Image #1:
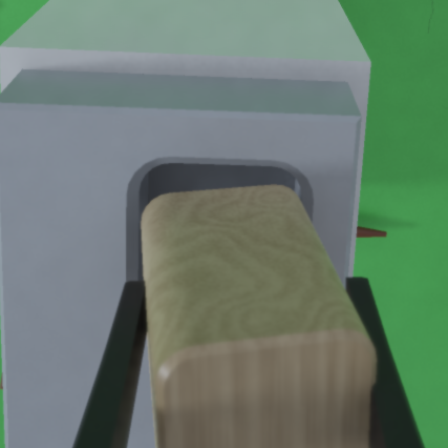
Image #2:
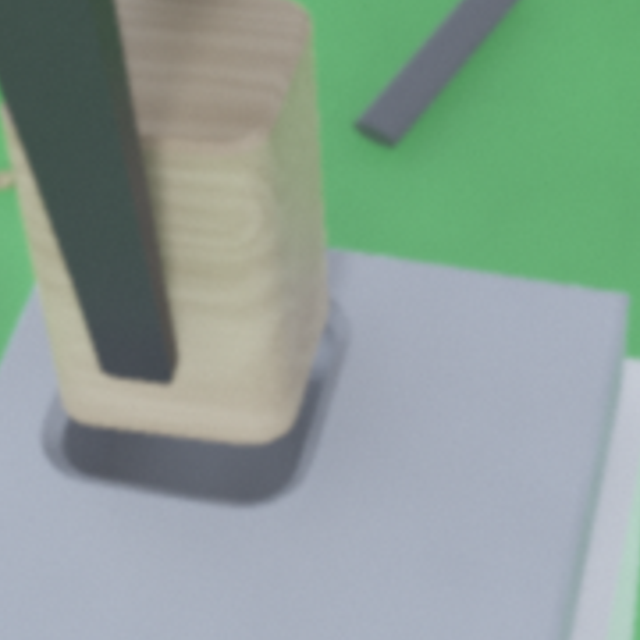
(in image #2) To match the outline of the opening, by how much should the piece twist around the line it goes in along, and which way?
Clockwise, 3°.
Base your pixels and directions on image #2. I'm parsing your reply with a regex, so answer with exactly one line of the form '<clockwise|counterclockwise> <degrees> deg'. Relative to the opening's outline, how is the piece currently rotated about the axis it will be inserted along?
counterclockwise 3 deg
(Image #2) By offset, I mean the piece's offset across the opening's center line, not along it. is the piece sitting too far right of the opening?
yes
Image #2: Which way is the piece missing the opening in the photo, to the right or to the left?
It's missing it to the right.
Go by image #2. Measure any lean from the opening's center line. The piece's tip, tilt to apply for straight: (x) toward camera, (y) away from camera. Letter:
y
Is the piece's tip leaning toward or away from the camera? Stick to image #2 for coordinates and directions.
It's leaning toward the camera.
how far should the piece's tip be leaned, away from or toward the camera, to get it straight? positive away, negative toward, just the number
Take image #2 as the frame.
+8°
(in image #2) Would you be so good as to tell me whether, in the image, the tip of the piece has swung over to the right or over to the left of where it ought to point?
It has swung 4° over to the left.
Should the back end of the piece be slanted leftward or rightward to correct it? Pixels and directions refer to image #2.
It should be slanted leftward.
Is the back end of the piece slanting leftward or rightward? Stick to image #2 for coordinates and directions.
It slants rightward.
